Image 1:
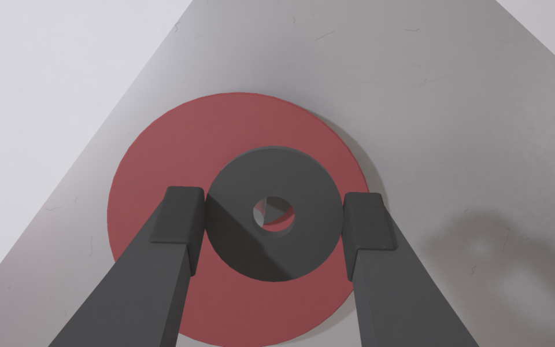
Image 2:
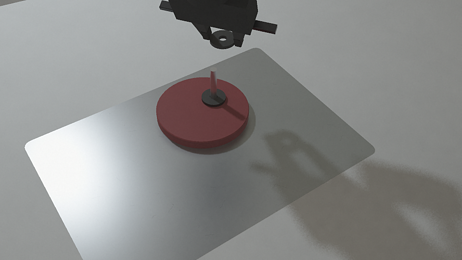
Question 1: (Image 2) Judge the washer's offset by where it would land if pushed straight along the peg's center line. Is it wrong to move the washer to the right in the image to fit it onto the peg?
Yes
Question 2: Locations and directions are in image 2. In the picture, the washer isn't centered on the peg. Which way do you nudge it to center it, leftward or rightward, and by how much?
Leftward, 12 mm
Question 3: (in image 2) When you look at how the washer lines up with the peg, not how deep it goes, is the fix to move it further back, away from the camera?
No
